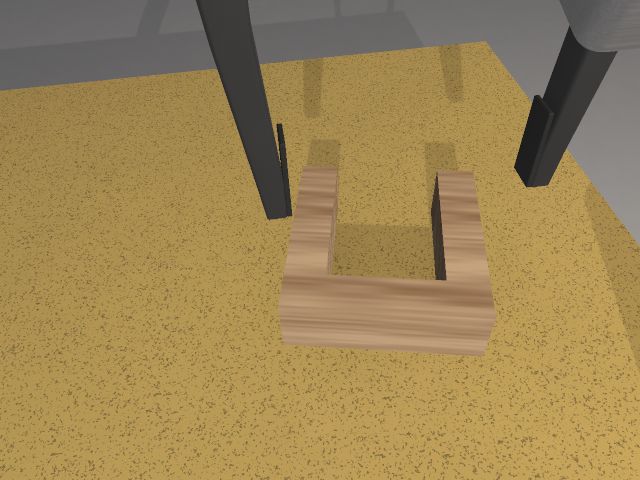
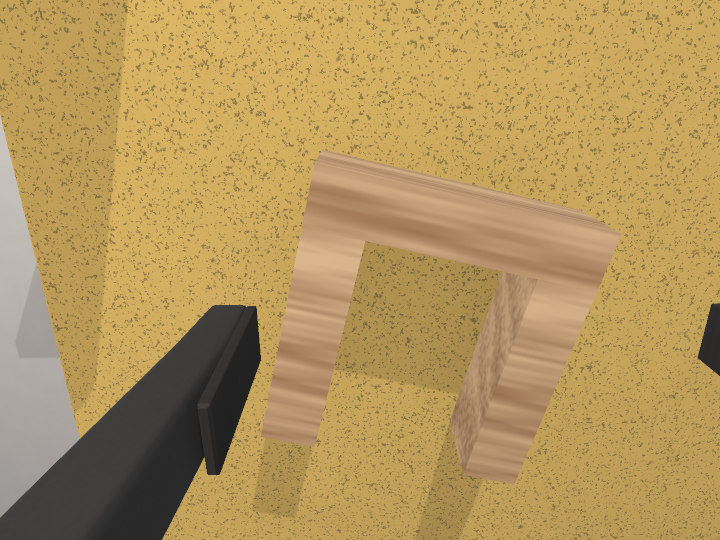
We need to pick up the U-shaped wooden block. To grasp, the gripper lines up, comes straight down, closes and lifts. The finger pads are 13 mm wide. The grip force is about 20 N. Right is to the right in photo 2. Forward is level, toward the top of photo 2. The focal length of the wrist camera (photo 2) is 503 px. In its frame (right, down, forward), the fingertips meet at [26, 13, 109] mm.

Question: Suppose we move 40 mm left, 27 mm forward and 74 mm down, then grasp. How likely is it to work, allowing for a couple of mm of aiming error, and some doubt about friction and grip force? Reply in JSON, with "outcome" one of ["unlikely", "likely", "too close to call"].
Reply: {"outcome": "unlikely"}
